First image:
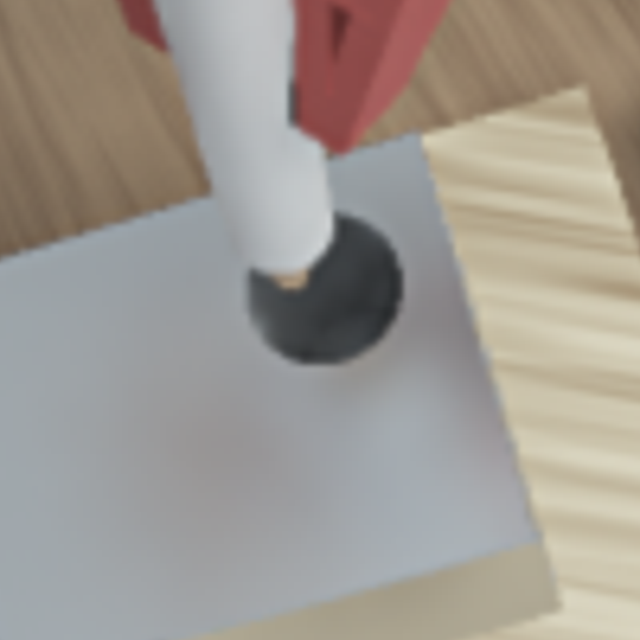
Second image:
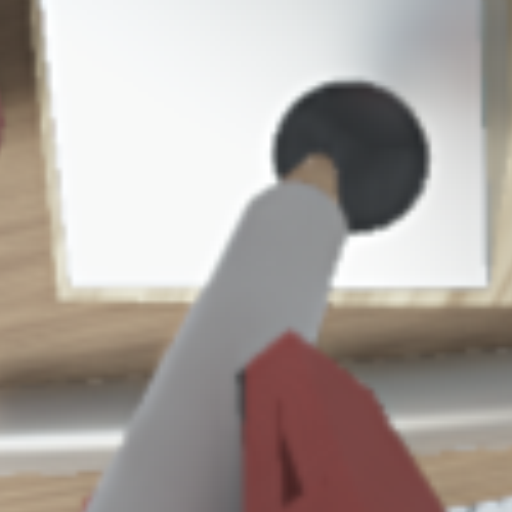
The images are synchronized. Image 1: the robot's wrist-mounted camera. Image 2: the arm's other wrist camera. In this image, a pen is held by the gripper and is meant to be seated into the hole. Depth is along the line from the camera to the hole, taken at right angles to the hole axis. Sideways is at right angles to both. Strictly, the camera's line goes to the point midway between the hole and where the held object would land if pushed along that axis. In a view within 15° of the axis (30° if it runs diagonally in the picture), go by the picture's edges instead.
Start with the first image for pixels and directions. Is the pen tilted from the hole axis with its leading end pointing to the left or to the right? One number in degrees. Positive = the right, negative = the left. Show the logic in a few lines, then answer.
Leading end at [294, 290]
50 mm back along its center line: [250, 96]
If it were straight, that would be at [180, 113]
The difference has a component of 67.8 px to the right
At about 12.55 px/mm, that's 67.8 / 12.55 = 5.4 mm
Its tail end leans asin(5.4 / 50) = 6° that way, so its leading end points to the left
So: -6
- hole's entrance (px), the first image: [323, 288]
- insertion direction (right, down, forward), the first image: [0.23, 0.33, 0.91]
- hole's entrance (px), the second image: [349, 158]
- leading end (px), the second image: [326, 151]
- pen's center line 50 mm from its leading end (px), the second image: [221, 398]
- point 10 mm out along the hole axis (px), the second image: [336, 184]
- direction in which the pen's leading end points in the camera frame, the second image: [0.25, -0.39, 0.89]
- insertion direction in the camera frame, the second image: [0.26, -0.28, 0.92]
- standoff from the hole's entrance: 6.2 mm
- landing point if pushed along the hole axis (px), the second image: [335, 136]
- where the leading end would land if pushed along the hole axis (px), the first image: [305, 306]
